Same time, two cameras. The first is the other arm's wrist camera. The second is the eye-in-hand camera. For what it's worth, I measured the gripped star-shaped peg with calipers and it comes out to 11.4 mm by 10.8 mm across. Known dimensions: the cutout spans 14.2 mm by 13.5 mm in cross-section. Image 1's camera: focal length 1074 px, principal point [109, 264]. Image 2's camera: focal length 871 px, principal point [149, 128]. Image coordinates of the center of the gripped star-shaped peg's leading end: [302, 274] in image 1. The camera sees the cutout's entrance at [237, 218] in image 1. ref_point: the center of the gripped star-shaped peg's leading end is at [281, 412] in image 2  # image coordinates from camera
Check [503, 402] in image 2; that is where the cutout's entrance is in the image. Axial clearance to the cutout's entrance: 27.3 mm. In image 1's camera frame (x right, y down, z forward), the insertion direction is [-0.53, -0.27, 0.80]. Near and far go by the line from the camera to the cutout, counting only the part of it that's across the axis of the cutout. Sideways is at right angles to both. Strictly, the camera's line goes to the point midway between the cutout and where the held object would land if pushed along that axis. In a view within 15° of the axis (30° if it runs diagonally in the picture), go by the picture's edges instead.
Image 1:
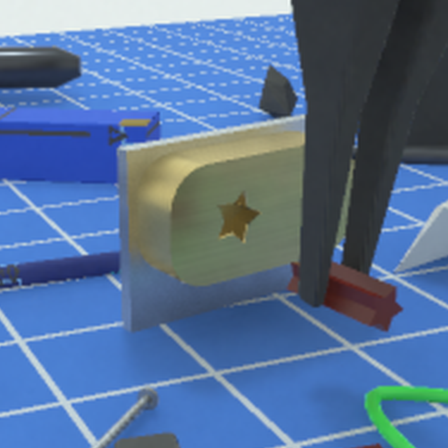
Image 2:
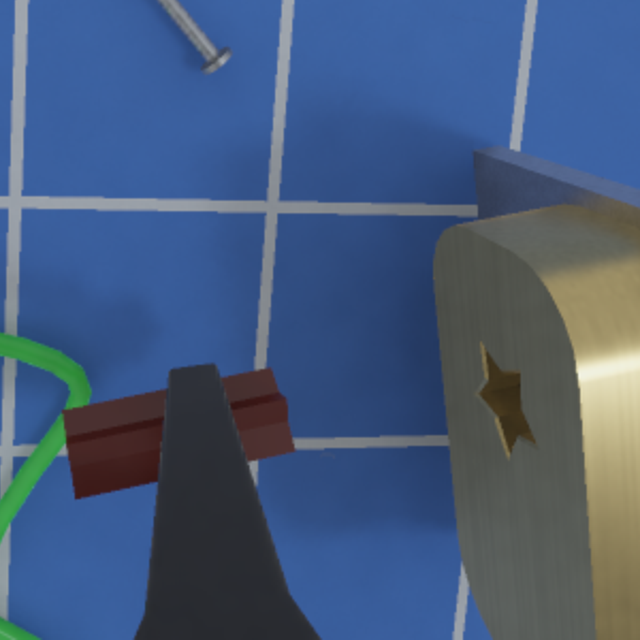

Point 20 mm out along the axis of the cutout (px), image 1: [286, 236]
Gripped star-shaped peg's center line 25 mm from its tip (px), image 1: [374, 305]
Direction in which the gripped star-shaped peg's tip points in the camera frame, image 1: [-0.53, -0.28, 0.80]
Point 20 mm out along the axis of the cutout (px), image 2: [355, 435]
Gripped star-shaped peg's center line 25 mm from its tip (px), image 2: [97, 451]
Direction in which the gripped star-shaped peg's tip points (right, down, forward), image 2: [0.98, -0.17, 0.12]
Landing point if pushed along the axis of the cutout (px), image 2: [470, 371]
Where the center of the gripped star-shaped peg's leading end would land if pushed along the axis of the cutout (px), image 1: [235, 246]

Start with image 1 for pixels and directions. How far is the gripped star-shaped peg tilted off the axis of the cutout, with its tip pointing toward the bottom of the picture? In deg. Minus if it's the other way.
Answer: -0.3

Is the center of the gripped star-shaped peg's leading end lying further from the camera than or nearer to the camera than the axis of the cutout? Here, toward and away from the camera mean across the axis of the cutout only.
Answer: Further

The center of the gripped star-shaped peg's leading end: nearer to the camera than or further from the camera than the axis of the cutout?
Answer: Further

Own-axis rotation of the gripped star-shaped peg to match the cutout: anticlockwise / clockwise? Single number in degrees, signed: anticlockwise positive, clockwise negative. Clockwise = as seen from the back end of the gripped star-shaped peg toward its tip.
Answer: 10.3

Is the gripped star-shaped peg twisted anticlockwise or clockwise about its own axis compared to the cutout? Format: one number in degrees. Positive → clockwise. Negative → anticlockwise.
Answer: 10.3
